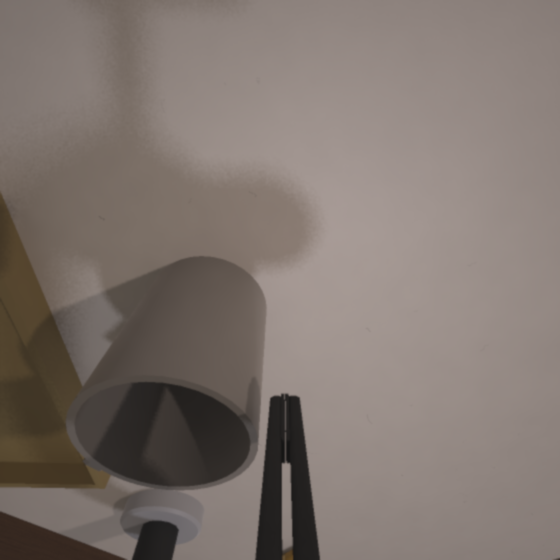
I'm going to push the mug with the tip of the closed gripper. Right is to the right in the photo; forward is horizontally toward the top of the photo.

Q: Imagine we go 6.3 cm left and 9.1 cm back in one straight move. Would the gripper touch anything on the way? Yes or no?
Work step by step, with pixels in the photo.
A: Path of the gripper's tip: (285, 405) to (174, 510)
Height above the table: 9.3 cm to 9.3 cm
After 1.0 cm, a finger hits the mug at (252, 475).
Answer: Yes
